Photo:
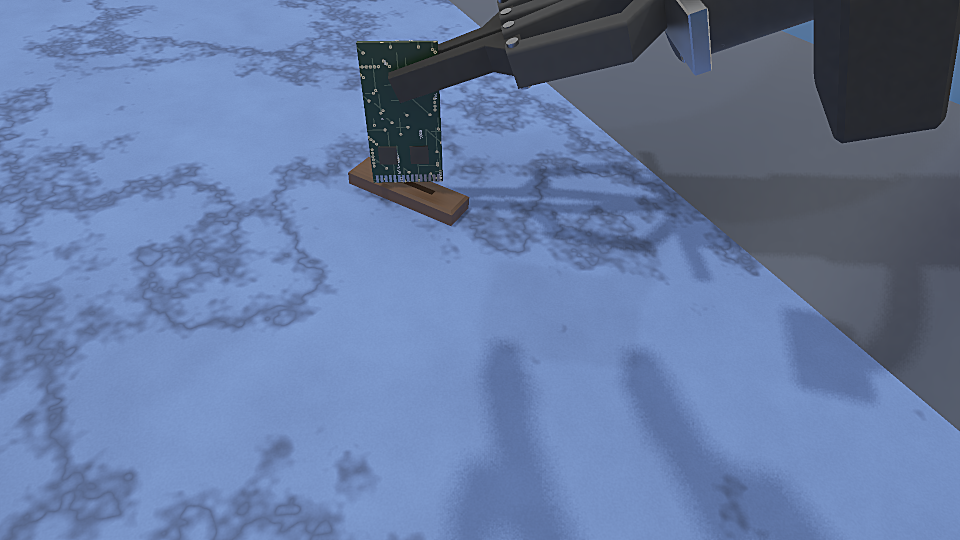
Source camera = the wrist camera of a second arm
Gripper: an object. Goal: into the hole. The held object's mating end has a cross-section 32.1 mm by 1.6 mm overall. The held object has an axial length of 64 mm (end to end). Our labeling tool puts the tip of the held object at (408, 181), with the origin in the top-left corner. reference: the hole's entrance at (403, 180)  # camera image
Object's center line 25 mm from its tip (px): (404, 131)
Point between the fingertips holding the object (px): (395, 83)
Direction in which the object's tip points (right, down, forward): [-0.01, 0.78, 0.63]
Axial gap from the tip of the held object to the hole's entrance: 2.6 mm
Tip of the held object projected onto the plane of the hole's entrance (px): (408, 186)
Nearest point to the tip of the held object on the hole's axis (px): (403, 176)
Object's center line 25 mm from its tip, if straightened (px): (407, 134)
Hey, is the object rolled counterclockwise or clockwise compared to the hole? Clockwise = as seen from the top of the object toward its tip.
Counterclockwise
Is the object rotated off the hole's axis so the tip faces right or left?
Right
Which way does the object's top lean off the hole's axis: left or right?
Left
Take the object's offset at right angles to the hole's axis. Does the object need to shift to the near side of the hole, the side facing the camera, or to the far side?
far
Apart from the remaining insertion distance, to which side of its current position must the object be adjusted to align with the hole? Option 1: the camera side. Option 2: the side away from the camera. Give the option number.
2
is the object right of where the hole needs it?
yes
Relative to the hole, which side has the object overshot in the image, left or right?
Right
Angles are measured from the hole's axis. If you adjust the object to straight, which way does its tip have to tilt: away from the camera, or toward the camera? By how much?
Away from the camera, 6.0 degrees
